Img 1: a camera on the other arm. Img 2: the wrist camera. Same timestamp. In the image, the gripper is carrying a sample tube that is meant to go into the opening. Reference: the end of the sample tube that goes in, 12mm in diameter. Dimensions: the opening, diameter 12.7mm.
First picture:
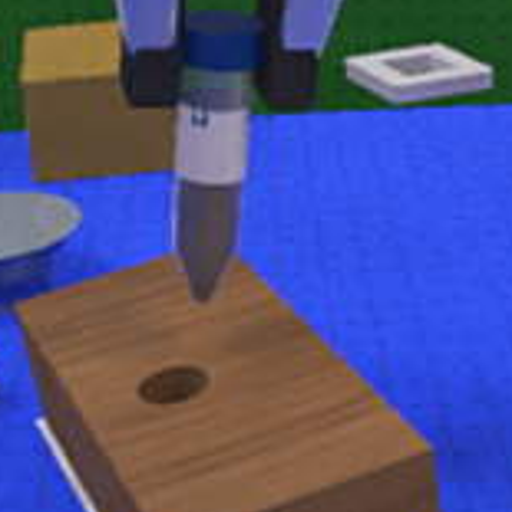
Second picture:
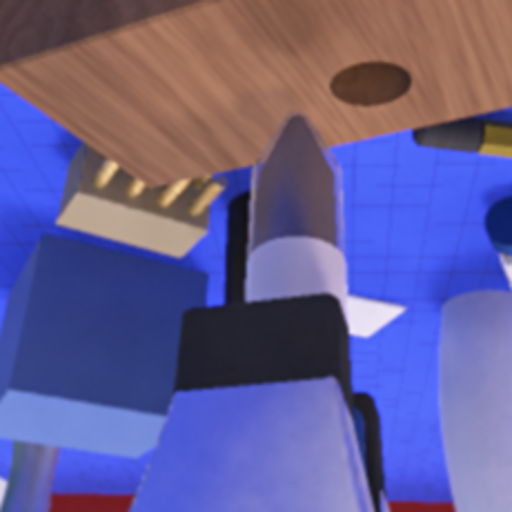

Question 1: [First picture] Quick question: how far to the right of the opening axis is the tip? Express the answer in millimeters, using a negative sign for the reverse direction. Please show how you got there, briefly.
Tip at (201, 303), opening at (172, 384)
Gap along the axis ≈ 9.1 mm
Pushed straight in, it lands at (210, 347)
Its miss has a component of 45.0 px right
Scale that way ≈ 5.68 px/mm
Offset = 45.0 / 5.68 = 7.9 mm
Answer: 7.9

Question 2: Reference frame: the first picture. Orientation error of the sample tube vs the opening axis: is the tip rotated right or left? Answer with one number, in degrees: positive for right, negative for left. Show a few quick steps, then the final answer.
Tip at (201, 303)
50 mm back along its center line: (220, 32)
If it were straight, that would be at (146, 38)
The difference has a component of 73.3 px right
At about 6.15 px/mm, that's 73.3 / 6.15 = 11.9 mm
Its back end leans asin(11.9 / 50) = 14° that way, so its tip points left
Answer: -14

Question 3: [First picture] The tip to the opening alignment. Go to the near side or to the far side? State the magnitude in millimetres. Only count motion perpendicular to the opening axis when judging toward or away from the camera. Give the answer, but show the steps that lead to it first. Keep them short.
The first picture: tip at (201, 303), opening at (172, 384)
The second picture: tip at (297, 117), opening at (370, 84)
Let g be the gap along the axis, d the offset away from the first picture's camera, and s the offset to the right in the first picture
s ≈ 7.9 mm
In the first picture it looks 13.0 mm out along the axis: 0.87 g + 0.5 d - 0.01 s = 13.0
In the second picture it looks -10.8 mm across the axis (right is positive): -1.0 d - 0.05 s = -10.8
Solving: g = 9.1 mm, d = 10.4 mm
Answer: Near side, 10.4 mm

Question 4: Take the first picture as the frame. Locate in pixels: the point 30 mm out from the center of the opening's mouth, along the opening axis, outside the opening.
(138, 230)

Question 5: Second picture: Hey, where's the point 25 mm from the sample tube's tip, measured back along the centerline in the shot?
(296, 262)

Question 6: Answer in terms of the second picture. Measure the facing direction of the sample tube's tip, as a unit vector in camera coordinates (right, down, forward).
[0.02, -0.77, 0.63]

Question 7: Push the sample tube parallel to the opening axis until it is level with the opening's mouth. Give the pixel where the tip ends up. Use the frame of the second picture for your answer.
(295, 64)

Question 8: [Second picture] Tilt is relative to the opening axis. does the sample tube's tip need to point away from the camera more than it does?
no
